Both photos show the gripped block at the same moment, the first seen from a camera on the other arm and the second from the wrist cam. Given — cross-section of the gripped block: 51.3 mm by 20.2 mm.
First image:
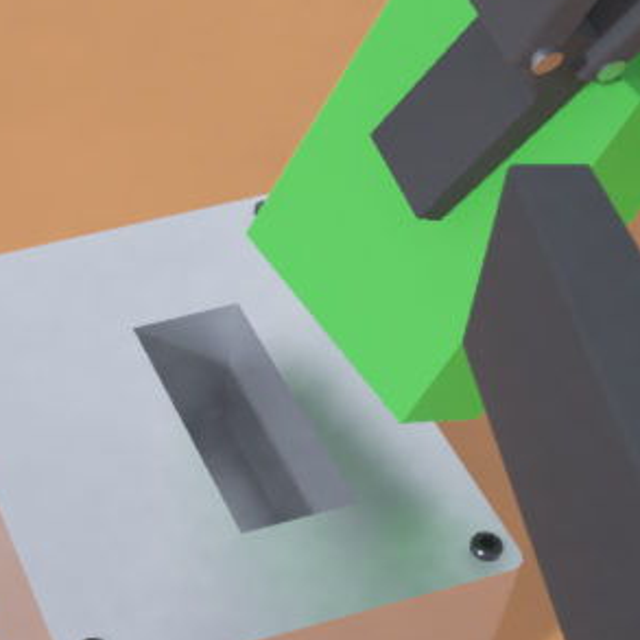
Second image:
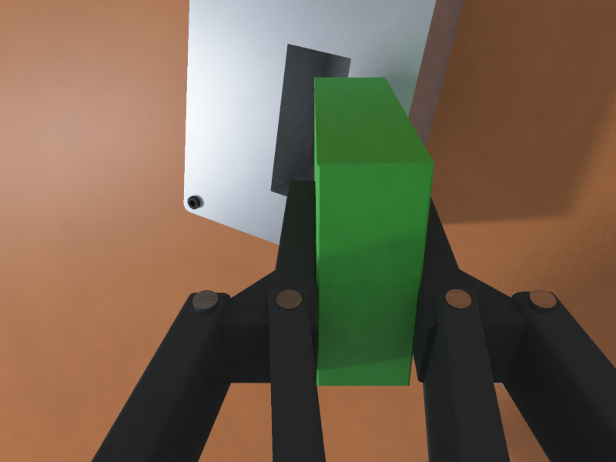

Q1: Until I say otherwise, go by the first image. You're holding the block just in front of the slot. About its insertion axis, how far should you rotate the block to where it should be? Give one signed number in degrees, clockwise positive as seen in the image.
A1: +9°
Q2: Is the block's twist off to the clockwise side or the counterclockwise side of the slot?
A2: counterclockwise
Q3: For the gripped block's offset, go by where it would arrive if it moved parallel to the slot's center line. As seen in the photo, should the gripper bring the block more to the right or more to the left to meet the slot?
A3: It should bring it more to the left.
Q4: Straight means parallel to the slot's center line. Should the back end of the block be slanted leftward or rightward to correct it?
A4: It should be slanted leftward.
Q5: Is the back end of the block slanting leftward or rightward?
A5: It slants rightward.
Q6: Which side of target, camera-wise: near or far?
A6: Far.
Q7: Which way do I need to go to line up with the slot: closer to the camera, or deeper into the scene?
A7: Closer to the camera.
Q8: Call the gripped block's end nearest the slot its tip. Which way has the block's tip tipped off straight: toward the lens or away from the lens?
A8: Toward the lens, by 15°.
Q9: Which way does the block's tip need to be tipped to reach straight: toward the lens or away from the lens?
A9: Away from the lens, by 15°.
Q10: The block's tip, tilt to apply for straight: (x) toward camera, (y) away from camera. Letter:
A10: y
